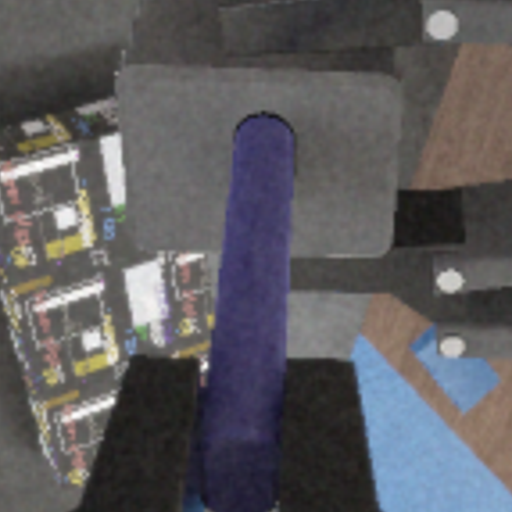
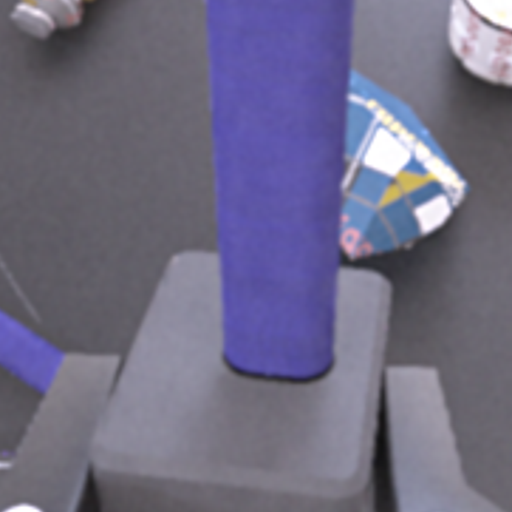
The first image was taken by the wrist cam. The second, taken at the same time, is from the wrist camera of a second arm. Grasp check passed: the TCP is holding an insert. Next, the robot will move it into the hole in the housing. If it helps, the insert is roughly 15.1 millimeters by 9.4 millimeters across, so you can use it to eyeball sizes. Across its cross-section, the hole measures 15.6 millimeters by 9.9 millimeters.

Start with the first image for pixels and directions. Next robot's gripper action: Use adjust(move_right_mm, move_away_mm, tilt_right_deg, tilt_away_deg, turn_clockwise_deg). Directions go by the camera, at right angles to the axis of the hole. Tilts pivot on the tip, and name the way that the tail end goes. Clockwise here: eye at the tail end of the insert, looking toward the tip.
adjust(0.0, 0.0, 0, 0, 0)
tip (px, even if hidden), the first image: [264, 155]
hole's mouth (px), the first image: [264, 155]
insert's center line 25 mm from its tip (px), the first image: [258, 241]
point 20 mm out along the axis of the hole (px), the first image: [259, 222]
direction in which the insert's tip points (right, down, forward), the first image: [-0.05, -0.63, 0.78]
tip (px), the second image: [279, 355]
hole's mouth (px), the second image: [279, 356]
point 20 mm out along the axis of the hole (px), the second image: [279, 236]
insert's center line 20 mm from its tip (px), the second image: [279, 235]
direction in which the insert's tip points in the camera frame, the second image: [-0.08, 0.73, 0.68]
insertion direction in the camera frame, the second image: [-0.08, 0.73, 0.68]
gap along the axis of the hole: 0.2 mm
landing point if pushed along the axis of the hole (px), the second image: [279, 356]
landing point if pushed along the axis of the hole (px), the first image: [264, 155]
